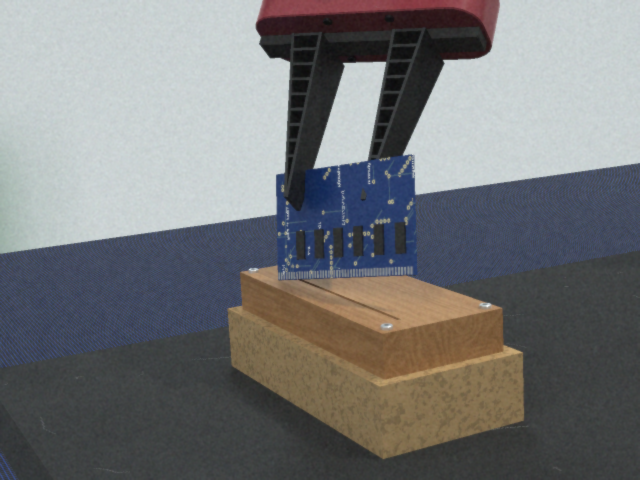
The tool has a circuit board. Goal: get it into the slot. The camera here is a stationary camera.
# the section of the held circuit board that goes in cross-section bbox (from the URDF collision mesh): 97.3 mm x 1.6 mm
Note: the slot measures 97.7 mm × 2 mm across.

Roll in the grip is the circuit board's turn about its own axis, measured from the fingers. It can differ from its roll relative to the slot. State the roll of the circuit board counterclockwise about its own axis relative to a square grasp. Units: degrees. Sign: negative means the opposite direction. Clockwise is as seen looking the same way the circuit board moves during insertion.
-23
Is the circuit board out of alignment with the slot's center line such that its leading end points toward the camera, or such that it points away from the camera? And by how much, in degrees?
toward, 15 degrees
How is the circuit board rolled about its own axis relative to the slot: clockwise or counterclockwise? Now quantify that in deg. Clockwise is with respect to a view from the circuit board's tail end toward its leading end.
counterclockwise, 14 degrees
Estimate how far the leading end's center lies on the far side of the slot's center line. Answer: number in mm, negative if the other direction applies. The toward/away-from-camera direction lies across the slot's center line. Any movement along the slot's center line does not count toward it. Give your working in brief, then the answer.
Leading end at (343, 277), slot at (344, 297)
Gap along the axis ≈ 9.0 mm
Pushed straight in, it lands at (344, 295)
Its miss has a component of 1.8 px away from the camera
Scale that way ≈ 0.53 px/mm
Offset = 1.8 / 0.53 = 3.4 mm
Final answer: 3.4
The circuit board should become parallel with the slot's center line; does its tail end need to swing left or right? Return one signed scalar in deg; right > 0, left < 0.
-2
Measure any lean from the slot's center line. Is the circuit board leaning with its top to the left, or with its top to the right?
Top to the right
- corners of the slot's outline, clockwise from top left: (298, 280), (301, 279), (398, 318), (394, 318)
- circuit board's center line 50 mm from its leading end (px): (340, 174)
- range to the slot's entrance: 54.3 cm
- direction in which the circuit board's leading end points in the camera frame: [0.02, 1.00, -0.04]
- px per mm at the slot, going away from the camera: 0.5
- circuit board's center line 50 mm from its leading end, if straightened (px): (337, 175)
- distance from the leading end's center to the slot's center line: 3.4 mm
